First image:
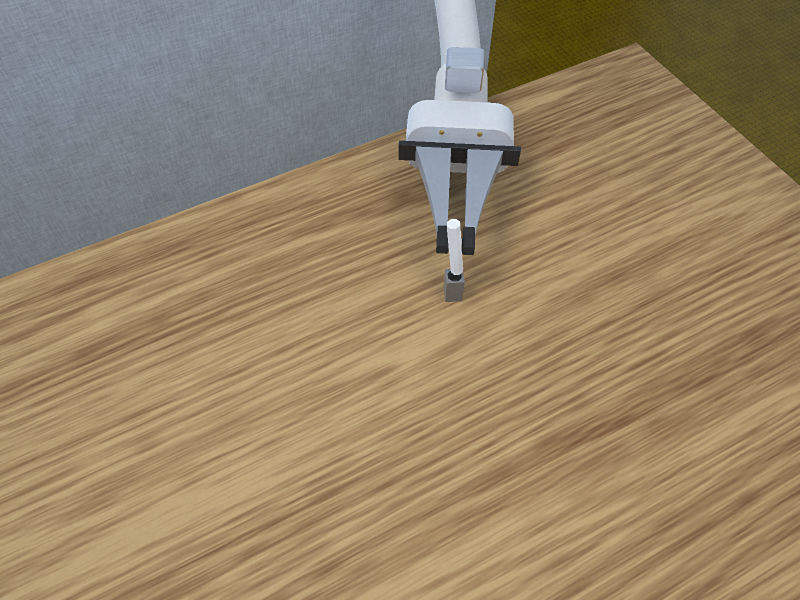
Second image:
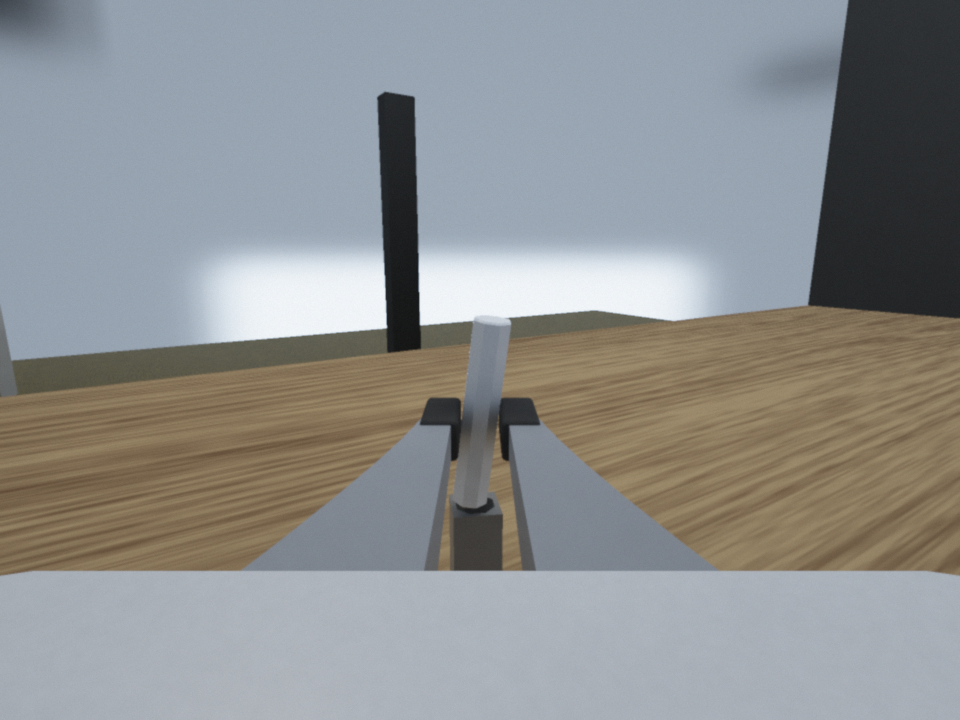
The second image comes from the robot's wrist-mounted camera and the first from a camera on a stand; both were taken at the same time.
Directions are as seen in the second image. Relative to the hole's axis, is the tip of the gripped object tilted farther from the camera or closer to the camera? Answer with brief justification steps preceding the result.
If it were straight, the gripped object would be seen about 63° from end-on
It's seen about 59° from end-on
Its rear end leans 63 - 59 = 4° closer to the camera, so its tip points farther from the camera
So: Farther
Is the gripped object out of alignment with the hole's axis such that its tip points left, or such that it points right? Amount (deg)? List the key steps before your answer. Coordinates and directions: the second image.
Tip at [469, 499]
50 mm back along its center line: [489, 345]
If it were straight, that would be at [468, 341]
The difference has a component of 20.4 px right
At about 3.47 px/mm, that's 20.4 / 3.47 = 5.9 mm
Its rear end leans asin(5.9 / 50) = 7° that way, so its tip points left
So: 7° left
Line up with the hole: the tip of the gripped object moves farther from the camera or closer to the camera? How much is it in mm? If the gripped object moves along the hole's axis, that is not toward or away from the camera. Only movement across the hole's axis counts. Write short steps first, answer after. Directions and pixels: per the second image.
The second image: tip at [469, 499], hole at [474, 504]
The first image: tip at [457, 270], hole at [454, 275]
Let g be the gap along the axis, d the offset away from the second image's camera, and s the offset to the right in the second image
s ≈ -1.7 mm
In the second image it looks 1.3 mm out along the axis: 0.89 g + 0.47 d = 1.3
In the first image it looks 4.5 mm out along the axis: 0.59 g - 0.81 d - 0.06 s = 4.5
Solving: g = 3.1 mm, d = -3.2 mm
So: 3.2 mm farther
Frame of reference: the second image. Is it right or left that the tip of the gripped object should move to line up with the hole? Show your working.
Tip at [469, 499], hole at [474, 504]
Gap along the axis ≈ 3.2 mm
Pushed straight in, it lands at [469, 508]
Its miss has a component of 5.5 px left
Scale that way ≈ 3.17 px/mm
Offset = 5.5 / 3.17 = 1.7 mm
So: Right
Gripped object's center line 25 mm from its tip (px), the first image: [455, 251]
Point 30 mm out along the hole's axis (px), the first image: [457, 254]
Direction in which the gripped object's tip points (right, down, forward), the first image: [0.11, 0.62, 0.78]
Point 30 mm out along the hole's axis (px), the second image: [474, 414]
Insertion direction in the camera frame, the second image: [0.00, 0.98, 0.21]
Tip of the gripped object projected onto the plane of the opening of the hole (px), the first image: [456, 272]
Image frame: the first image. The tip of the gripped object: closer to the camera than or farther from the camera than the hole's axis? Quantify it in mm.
3.3 mm farther
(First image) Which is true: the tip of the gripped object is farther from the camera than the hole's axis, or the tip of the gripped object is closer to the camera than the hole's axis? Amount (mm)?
3.3 mm farther
